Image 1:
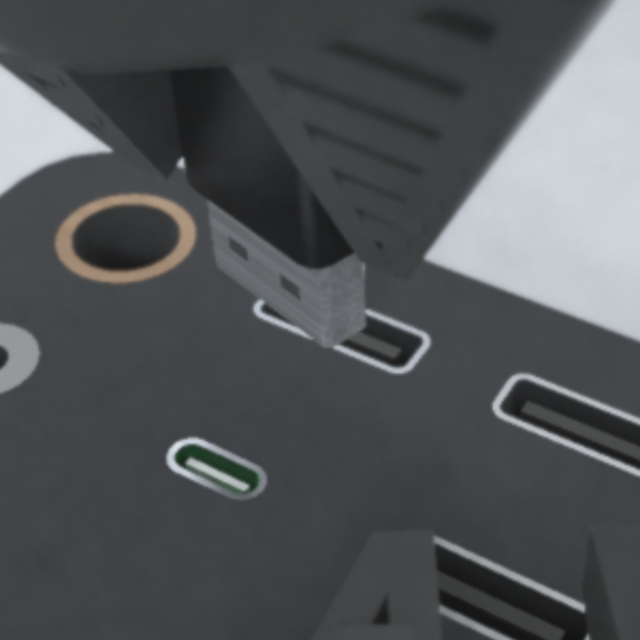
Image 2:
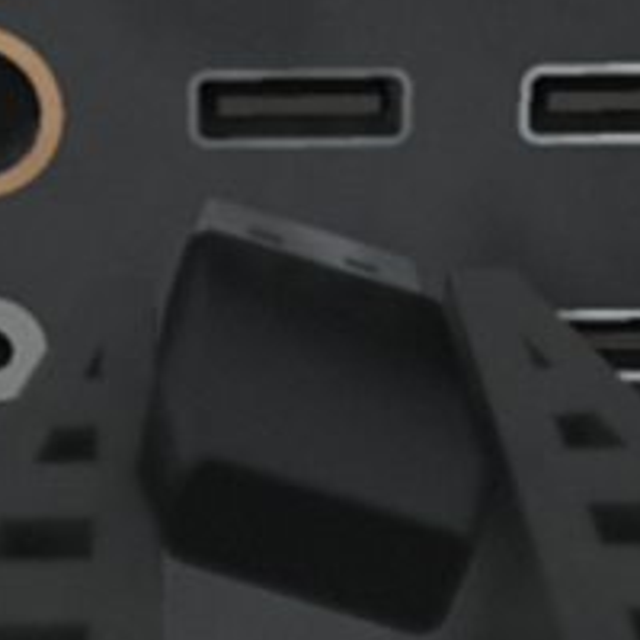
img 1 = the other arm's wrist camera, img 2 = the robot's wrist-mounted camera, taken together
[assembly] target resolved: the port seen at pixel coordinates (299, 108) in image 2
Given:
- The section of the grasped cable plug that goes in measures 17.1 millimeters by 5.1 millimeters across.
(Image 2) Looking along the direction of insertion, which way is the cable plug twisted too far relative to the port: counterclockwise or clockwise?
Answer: clockwise
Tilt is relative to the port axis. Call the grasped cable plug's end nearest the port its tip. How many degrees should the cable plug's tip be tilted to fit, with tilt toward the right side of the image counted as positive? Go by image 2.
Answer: -2.7°
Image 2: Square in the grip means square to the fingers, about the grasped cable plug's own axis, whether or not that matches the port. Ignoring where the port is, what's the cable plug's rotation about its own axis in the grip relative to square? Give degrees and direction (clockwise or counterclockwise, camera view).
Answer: 18.3° clockwise
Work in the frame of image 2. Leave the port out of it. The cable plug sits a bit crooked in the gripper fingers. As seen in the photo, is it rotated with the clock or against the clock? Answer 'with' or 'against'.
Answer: with
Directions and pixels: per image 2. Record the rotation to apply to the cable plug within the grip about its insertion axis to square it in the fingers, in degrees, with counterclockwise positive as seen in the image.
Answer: +18.3°
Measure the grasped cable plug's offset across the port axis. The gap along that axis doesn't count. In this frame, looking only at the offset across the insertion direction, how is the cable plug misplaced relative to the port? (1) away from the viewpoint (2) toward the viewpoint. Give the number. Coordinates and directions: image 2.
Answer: 1
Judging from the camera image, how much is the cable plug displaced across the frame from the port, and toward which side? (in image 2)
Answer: 2.0 mm toward the left
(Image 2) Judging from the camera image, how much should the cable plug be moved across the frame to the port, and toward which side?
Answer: 2.0 mm toward the right
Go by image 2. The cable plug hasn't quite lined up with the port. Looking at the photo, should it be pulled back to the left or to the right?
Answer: It should be pulled back to the right.
